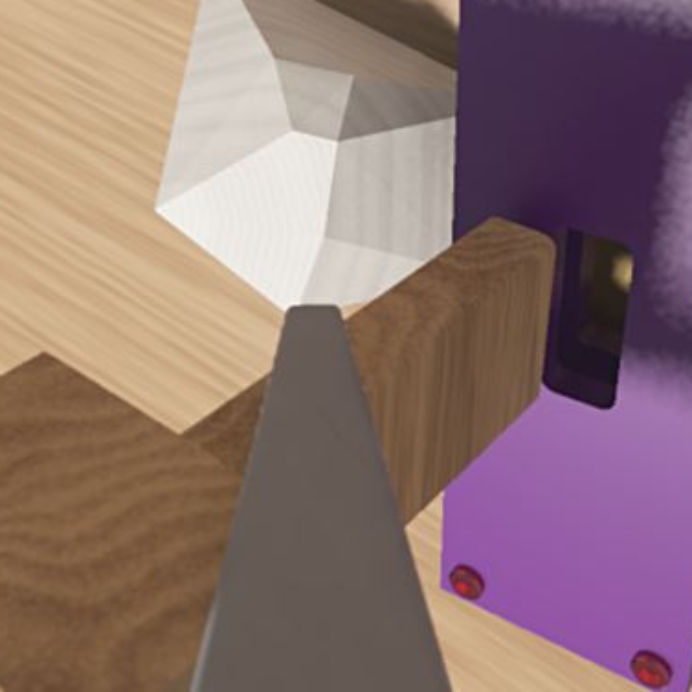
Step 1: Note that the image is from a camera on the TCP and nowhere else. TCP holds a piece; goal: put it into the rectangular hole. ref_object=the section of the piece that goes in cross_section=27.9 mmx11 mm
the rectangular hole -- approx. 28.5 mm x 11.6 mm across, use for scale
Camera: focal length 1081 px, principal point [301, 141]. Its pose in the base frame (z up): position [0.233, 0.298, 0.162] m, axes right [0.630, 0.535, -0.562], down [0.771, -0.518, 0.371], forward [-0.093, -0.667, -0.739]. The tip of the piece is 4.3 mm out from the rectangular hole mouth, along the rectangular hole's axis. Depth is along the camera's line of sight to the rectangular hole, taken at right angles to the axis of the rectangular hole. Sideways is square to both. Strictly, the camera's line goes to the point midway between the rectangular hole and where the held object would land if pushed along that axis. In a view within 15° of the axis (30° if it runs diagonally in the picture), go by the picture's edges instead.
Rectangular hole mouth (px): [583, 321]
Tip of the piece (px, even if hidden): [516, 308]
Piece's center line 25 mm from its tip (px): [415, 392]
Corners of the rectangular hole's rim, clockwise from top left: [552, 223], [634, 245], [614, 414], [539, 387]
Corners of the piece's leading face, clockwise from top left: [496, 219], [553, 240], [536, 393], [483, 369]
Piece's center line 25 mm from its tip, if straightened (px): [434, 404]
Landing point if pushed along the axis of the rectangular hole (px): [528, 293]
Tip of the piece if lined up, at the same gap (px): [572, 336]
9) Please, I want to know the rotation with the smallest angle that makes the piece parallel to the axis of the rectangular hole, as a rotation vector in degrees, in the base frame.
[-3, 6, 0]
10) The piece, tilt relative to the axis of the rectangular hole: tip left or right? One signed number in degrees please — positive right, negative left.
+6
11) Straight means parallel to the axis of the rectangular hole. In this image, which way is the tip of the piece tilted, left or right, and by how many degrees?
Right, 6 degrees
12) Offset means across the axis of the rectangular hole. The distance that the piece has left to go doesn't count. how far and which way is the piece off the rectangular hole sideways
8.3 mm left
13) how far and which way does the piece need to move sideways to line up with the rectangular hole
8.3 mm right
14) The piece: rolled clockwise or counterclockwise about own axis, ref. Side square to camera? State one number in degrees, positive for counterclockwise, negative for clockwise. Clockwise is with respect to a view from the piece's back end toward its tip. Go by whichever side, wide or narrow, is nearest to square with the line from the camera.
+35
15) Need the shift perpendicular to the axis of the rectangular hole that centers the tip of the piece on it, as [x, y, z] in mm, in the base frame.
[7.3, 4.5, 0.0]
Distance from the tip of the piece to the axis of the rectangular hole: 8.6 mm
